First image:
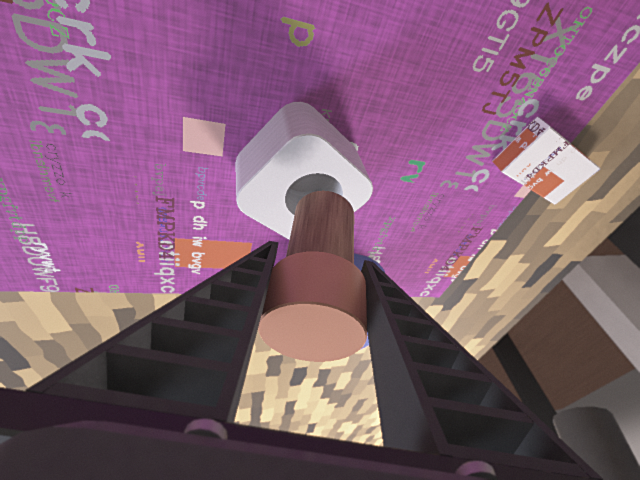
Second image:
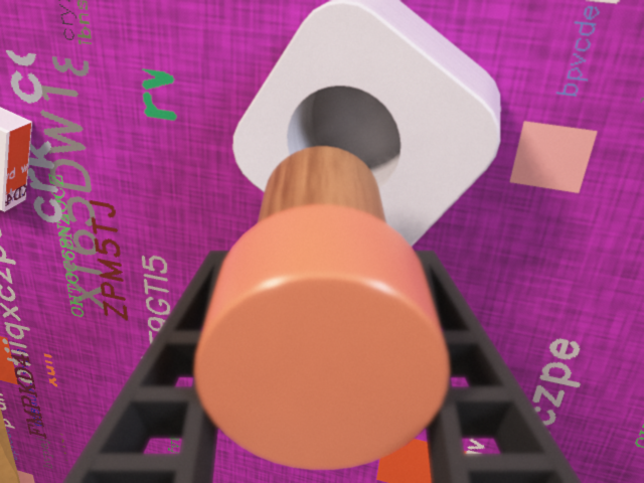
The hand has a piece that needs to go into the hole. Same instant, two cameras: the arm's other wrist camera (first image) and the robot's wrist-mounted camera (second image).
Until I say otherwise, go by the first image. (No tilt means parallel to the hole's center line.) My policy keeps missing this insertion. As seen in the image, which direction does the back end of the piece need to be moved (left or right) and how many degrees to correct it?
Right, 14 degrees
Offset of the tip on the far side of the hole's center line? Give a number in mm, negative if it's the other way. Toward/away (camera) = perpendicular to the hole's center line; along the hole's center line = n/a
-6
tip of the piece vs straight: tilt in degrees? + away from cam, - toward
+6°
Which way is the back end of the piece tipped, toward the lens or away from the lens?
Toward the lens
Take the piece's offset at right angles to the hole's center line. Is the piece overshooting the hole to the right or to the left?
right
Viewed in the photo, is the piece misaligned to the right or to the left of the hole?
Right
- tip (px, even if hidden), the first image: (324, 212)
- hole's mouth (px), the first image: (314, 197)
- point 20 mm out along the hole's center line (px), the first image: (322, 227)
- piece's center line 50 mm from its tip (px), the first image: (314, 315)
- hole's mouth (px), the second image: (342, 144)
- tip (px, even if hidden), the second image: (321, 198)
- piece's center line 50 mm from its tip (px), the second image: (321, 348)
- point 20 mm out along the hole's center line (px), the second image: (319, 175)
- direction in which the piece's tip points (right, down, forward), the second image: [0.00, -0.47, 0.88]
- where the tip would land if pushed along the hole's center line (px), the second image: (341, 169)
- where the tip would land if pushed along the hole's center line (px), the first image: (317, 186)
